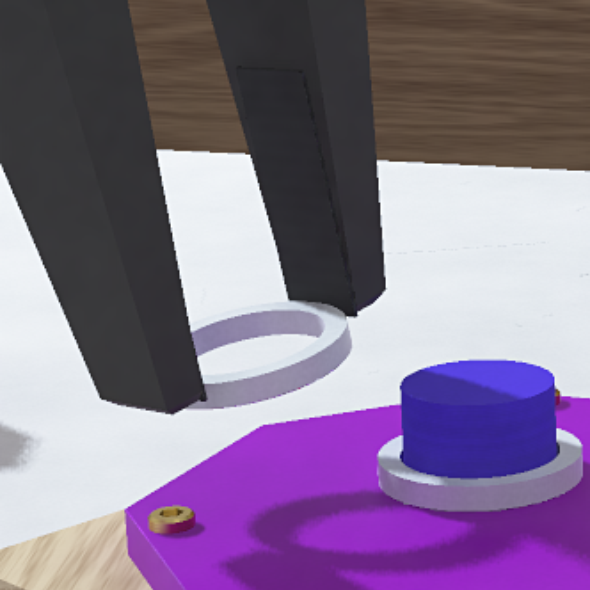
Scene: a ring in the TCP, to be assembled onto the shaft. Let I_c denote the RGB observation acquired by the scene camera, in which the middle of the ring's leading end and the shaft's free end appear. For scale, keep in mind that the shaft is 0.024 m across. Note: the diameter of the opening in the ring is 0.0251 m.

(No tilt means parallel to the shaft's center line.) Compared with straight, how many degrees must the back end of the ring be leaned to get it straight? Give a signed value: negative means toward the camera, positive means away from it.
+4°
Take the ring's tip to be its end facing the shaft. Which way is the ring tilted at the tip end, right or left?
Right
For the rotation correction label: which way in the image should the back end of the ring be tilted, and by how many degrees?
Right, 9°
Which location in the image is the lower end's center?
(250, 366)
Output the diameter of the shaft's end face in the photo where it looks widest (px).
154
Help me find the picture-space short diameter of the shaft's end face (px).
45
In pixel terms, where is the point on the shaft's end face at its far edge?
(473, 359)
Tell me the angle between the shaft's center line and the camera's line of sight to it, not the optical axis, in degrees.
73
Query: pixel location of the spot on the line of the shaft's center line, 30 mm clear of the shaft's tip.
(470, 194)
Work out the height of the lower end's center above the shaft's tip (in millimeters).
2.8
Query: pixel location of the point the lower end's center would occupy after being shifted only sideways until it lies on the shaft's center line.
(477, 364)
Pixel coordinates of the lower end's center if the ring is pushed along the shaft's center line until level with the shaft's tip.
(251, 384)
